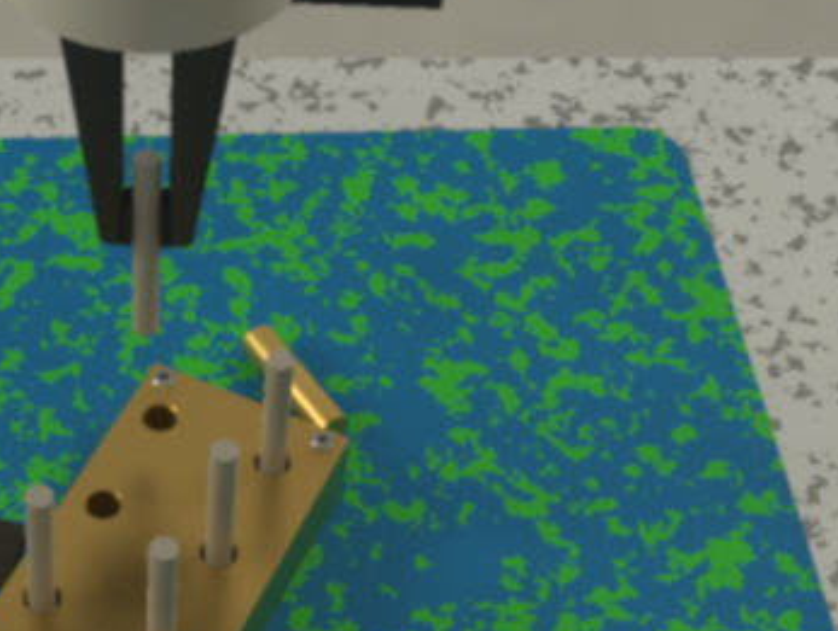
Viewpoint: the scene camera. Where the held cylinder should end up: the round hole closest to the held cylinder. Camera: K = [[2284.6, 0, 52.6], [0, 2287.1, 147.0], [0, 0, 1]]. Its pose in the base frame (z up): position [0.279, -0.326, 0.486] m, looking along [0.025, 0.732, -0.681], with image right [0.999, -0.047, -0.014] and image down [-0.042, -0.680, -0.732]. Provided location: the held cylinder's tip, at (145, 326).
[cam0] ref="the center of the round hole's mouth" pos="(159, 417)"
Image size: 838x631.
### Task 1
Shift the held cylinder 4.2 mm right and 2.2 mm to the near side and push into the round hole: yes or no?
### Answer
Yes. It's already straight, so go ahead.
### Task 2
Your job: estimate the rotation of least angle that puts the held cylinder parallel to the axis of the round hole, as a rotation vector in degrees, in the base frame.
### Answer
[2, 0, 0]
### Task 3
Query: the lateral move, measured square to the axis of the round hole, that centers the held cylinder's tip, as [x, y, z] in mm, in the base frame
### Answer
[4.0, -2.6, 0.0]
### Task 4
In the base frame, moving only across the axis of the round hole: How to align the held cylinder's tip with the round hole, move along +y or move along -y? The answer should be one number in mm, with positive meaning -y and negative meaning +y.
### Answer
2.6
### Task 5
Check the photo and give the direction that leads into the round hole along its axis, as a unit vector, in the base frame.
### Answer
[0.00, 0.00, -1.00]
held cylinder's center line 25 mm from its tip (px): (146, 255)
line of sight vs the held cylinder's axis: 44 degrees
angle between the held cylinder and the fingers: 0 degrees
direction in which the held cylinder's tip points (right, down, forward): [0.02, 0.75, 0.66]
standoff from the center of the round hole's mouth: 32.8 mm
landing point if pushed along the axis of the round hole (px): (143, 410)
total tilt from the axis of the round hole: 2 degrees
